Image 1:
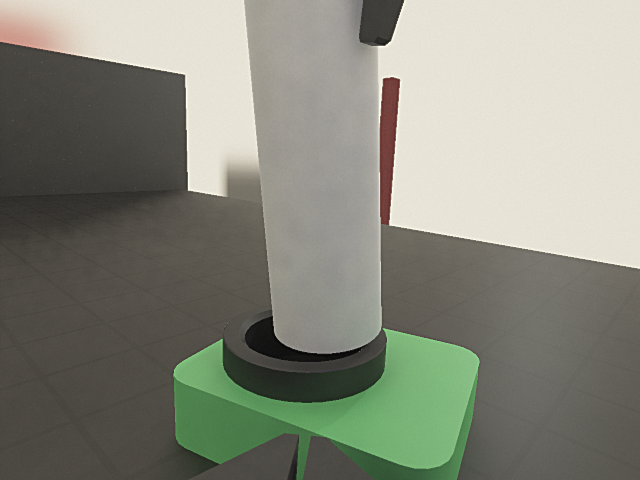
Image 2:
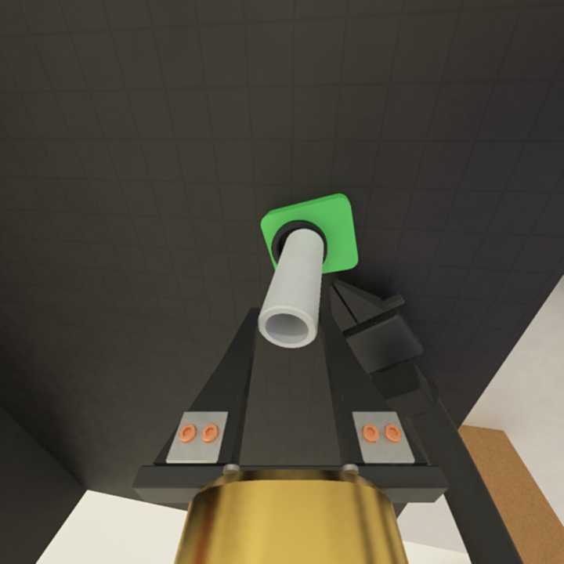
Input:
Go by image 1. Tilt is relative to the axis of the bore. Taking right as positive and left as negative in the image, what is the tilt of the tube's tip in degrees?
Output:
5°
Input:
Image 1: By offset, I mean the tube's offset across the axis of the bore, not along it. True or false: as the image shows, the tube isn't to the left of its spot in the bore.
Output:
True
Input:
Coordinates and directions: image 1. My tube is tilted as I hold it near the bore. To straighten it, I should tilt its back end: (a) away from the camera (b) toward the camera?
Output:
a
